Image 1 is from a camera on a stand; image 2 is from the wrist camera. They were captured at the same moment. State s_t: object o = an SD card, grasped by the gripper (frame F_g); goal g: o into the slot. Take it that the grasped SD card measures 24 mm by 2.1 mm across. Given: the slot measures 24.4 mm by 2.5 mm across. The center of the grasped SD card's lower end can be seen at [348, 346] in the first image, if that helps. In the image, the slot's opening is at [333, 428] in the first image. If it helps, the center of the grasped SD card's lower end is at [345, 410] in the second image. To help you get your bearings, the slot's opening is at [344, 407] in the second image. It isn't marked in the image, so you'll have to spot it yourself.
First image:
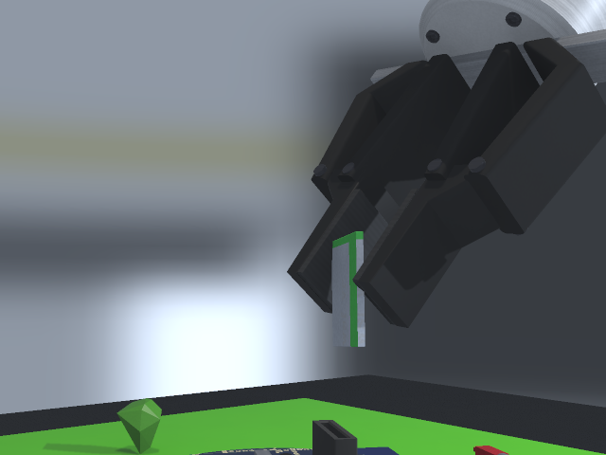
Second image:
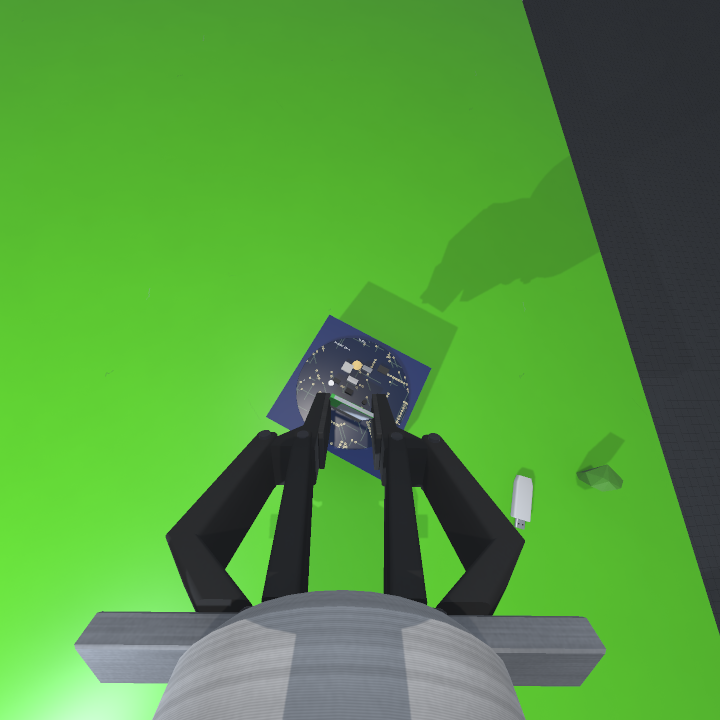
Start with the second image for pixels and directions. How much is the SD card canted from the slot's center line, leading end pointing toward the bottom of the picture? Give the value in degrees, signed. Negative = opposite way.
-2
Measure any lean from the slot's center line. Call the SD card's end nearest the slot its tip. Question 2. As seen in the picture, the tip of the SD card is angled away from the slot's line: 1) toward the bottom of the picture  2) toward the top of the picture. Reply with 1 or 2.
2
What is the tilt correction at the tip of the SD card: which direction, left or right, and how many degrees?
Right, 4°
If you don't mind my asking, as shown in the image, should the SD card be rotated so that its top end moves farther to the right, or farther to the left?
Its top end should move 4° farther to the left.
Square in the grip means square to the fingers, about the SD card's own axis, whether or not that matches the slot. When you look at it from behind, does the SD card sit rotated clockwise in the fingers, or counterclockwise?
clockwise
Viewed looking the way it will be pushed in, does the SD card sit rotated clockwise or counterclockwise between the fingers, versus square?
clockwise
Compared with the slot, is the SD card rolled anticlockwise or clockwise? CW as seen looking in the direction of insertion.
Anticlockwise
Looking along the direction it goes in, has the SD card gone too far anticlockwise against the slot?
Yes
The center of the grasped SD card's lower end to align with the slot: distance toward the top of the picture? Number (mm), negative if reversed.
4.4
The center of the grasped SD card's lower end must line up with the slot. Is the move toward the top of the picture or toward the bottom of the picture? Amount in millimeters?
4.4 mm up
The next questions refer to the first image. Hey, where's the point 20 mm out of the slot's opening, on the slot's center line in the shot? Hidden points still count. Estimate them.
[333, 357]
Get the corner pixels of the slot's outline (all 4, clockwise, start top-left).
[319, 421], [328, 421], [348, 437], [340, 437]
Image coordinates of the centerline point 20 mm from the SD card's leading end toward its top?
[347, 277]
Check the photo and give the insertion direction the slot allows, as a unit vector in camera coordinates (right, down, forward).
[0.00, 1.00, -0.06]
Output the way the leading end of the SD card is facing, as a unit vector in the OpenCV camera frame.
[0.01, 0.99, -0.14]
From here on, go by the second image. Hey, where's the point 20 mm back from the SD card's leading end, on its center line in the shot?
[349, 407]
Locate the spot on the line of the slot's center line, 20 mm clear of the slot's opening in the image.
[346, 403]
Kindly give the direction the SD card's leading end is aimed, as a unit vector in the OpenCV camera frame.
[-0.17, 0.23, 0.96]
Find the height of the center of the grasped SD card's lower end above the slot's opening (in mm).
23.0
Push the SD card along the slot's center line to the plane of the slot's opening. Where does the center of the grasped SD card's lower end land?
[342, 413]
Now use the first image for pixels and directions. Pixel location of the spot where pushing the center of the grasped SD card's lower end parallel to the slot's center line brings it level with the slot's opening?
[348, 427]
